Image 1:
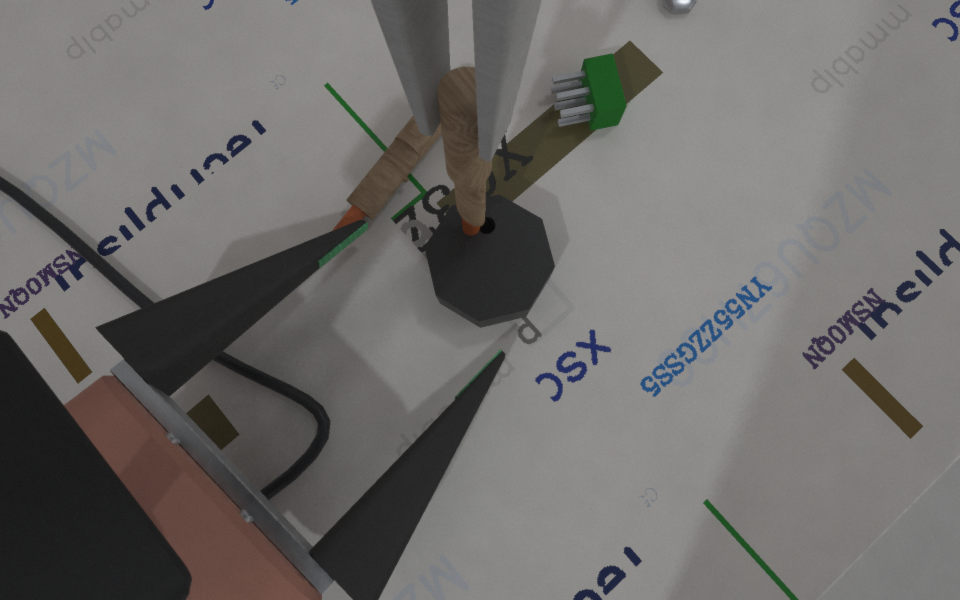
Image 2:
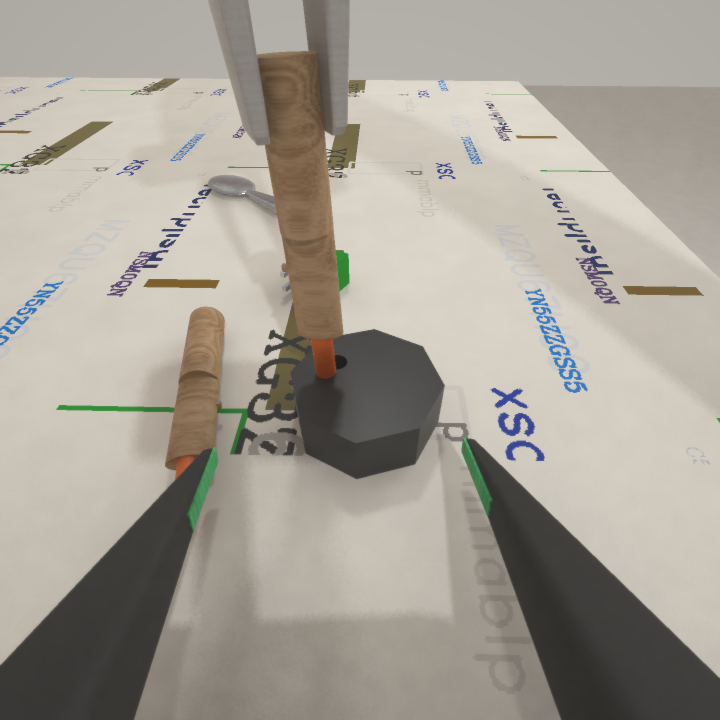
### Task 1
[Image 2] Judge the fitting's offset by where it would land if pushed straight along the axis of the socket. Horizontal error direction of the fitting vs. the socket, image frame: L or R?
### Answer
L
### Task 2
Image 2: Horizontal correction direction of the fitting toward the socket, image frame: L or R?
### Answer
R
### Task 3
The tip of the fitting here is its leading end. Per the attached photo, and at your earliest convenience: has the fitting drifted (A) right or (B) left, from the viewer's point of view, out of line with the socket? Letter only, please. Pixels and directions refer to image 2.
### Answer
B
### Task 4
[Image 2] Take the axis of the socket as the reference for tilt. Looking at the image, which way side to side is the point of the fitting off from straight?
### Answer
Right
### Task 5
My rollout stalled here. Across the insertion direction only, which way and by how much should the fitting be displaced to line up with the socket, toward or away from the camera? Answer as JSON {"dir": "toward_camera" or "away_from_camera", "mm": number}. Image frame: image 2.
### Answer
{"dir": "away_from_camera", "mm": 4.9}
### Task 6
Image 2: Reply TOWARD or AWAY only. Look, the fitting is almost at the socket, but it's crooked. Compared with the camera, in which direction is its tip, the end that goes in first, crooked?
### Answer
TOWARD
